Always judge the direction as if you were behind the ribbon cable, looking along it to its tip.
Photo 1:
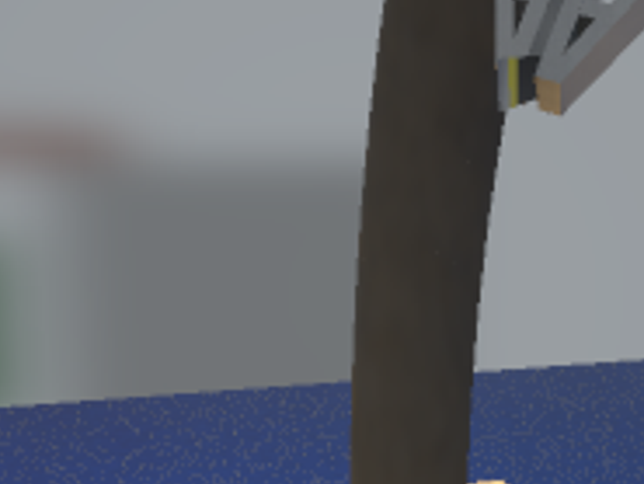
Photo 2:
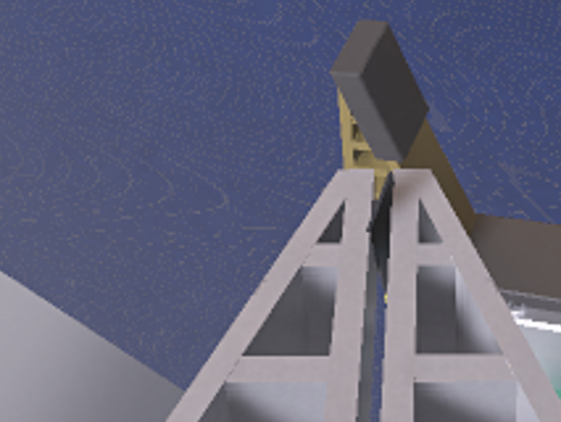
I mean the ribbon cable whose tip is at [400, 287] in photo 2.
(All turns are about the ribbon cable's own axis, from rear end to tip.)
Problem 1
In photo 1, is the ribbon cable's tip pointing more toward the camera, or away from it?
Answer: Toward
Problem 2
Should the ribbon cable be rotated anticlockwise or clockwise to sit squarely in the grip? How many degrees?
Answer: Anticlockwise, 20 deg
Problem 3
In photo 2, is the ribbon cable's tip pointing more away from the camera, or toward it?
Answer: Away
